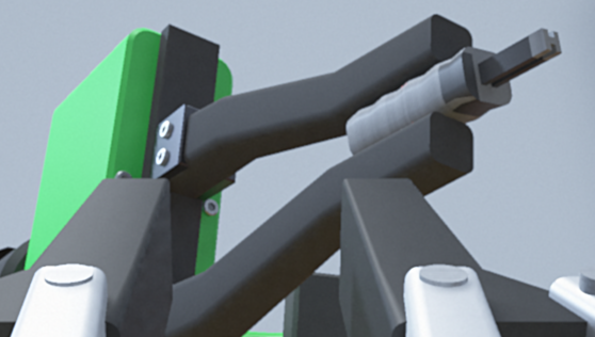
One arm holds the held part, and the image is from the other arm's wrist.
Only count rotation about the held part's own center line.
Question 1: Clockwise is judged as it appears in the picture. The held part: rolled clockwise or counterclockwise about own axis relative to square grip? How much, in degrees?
Counterclockwise, 12°
